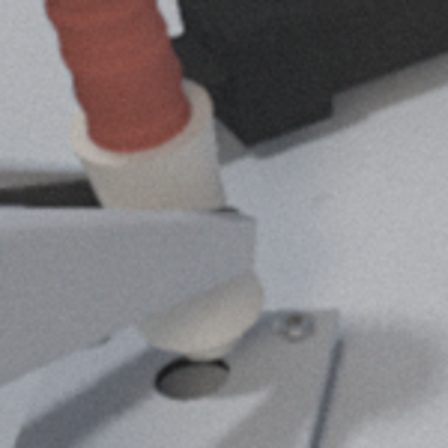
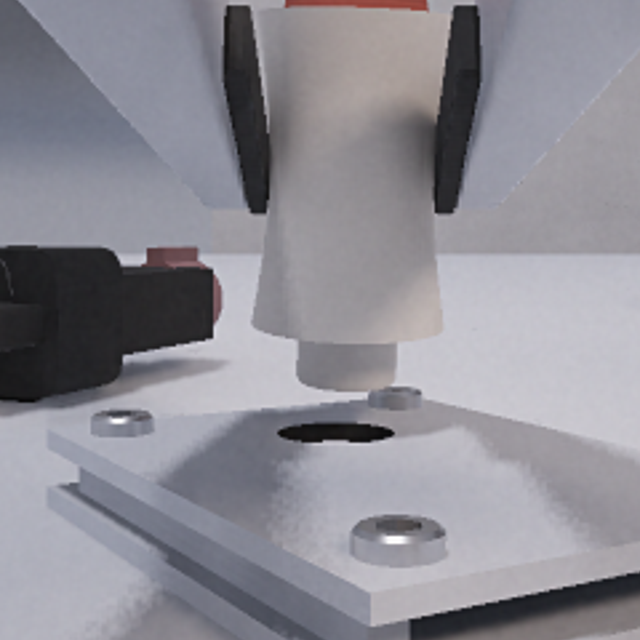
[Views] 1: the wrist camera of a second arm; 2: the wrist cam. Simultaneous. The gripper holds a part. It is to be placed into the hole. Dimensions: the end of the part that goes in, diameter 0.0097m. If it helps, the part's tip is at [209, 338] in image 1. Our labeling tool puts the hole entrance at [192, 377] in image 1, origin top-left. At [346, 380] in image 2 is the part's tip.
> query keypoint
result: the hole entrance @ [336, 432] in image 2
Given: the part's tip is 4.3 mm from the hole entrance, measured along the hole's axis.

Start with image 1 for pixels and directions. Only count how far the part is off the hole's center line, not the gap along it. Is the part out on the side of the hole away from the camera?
Yes
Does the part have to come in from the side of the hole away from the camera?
Yes
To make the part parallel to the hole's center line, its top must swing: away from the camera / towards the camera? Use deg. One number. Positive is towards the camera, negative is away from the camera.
-4.3
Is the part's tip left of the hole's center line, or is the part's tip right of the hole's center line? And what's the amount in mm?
Right, 3.8 mm
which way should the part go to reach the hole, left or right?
left
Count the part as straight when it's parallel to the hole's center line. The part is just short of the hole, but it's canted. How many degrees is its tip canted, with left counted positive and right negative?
-3.1°
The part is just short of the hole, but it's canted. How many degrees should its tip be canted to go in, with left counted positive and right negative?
+3.1°
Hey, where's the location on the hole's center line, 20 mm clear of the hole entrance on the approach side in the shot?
[159, 253]
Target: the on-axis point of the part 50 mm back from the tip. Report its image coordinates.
[104, 10]
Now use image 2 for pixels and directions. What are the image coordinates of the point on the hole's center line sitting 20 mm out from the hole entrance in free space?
[336, 219]
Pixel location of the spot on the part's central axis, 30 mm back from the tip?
[354, 69]
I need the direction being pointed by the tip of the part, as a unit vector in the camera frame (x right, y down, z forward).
[-0.03, 0.99, 0.11]
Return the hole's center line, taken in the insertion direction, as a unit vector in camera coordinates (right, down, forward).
[0.00, 1.00, 0.02]
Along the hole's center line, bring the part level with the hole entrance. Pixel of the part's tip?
[346, 425]
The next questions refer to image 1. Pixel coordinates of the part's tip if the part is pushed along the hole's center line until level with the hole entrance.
[216, 363]
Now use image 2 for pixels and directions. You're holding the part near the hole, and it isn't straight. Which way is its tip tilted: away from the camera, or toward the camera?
away
